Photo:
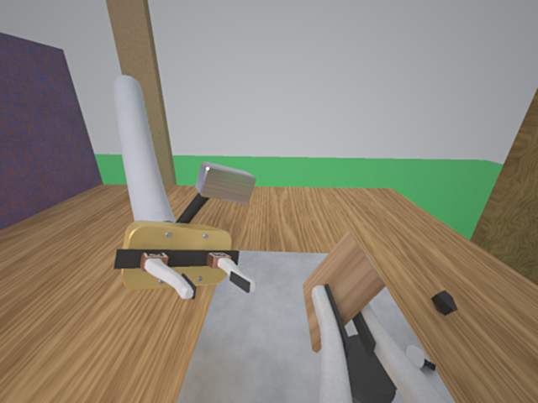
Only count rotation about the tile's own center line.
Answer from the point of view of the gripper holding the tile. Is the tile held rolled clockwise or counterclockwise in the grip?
clockwise

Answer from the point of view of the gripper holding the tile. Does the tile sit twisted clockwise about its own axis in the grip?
yes

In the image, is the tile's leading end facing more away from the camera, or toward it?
away
